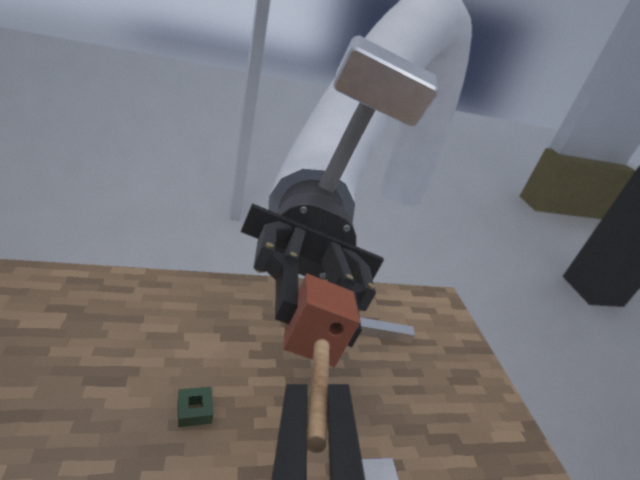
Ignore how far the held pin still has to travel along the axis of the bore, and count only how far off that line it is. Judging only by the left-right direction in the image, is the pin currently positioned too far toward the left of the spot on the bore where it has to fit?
Yes
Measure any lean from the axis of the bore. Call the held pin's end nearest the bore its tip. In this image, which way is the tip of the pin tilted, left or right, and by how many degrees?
Right, 3.9 degrees
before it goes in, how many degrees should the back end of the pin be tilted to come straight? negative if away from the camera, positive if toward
-4.2°
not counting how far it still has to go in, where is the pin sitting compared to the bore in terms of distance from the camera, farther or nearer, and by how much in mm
nearer, 1 mm
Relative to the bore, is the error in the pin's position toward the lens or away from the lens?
Toward the lens
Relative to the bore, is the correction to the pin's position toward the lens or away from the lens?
Away from the lens
